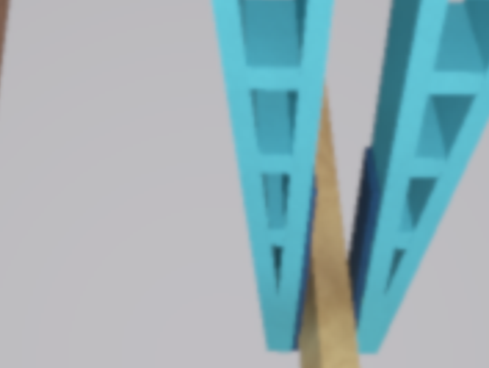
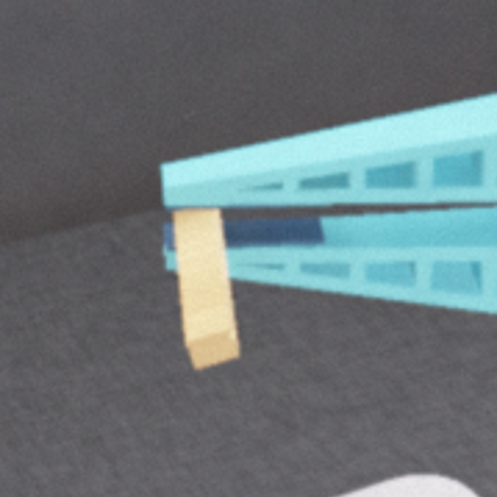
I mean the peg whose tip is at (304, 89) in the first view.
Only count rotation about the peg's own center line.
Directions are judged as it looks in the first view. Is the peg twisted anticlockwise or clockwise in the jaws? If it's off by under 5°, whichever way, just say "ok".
clockwise
